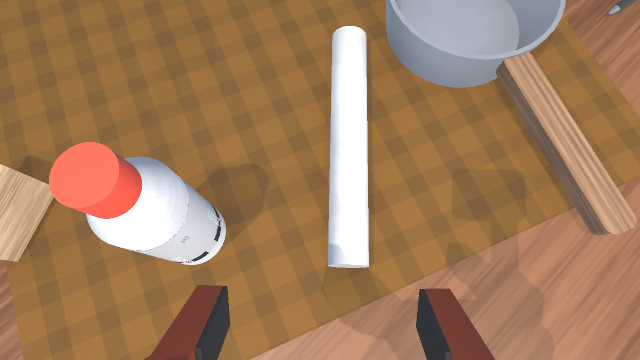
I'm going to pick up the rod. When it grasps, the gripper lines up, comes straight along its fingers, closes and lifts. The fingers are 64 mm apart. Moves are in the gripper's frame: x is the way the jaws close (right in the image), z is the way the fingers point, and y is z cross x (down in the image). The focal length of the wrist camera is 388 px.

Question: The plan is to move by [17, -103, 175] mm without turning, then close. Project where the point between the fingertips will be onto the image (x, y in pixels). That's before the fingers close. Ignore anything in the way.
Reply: [350, 22]

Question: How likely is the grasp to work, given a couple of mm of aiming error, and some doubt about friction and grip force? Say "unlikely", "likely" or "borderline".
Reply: unlikely

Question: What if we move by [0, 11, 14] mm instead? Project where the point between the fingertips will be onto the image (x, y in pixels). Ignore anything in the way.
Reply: [324, 307]
